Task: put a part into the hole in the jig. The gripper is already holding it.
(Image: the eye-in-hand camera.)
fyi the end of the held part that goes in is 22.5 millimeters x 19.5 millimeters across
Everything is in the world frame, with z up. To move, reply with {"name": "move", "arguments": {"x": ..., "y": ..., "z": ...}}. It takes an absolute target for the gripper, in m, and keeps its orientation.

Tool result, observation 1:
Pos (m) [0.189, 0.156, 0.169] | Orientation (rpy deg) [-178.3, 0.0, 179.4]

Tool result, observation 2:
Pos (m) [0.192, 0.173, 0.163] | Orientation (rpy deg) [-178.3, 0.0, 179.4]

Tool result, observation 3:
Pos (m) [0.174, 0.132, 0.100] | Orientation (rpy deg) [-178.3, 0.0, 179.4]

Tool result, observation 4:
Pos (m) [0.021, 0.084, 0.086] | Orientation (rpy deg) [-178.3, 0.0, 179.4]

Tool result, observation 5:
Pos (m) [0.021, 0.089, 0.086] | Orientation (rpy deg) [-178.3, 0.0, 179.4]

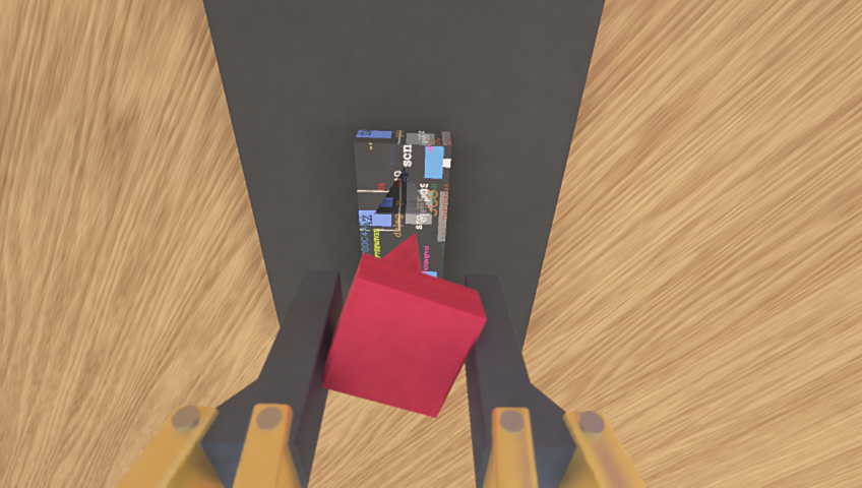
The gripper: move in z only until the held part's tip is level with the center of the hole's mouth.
{"name": "move", "arguments": {"x": 0.021, "y": 0.089, "z": 0.047}}

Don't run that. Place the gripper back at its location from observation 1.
{"name": "move", "arguments": {"x": 0.189, "y": 0.156, "z": 0.169}}
